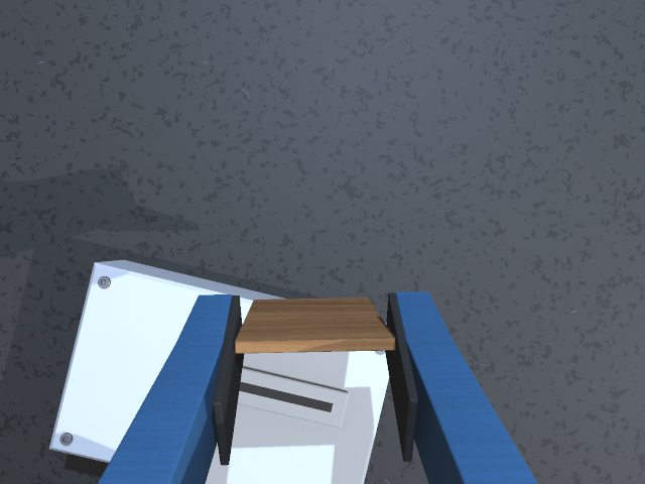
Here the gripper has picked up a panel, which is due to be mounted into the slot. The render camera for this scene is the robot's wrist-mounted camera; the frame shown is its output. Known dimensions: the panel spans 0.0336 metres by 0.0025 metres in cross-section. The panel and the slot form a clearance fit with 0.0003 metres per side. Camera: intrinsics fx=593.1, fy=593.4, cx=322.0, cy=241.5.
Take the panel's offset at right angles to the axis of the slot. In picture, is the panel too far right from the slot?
Yes

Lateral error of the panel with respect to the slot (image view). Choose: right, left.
Right

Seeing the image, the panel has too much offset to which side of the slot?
The right

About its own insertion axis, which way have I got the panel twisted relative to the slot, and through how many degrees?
Counterclockwise, through 14 degrees.

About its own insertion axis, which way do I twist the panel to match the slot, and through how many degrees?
Clockwise, through 14 degrees.

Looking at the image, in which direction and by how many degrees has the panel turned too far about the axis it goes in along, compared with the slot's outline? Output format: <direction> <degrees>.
counterclockwise 14

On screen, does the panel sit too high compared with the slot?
Yes

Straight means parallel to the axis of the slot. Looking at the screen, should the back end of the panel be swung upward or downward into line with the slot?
upward
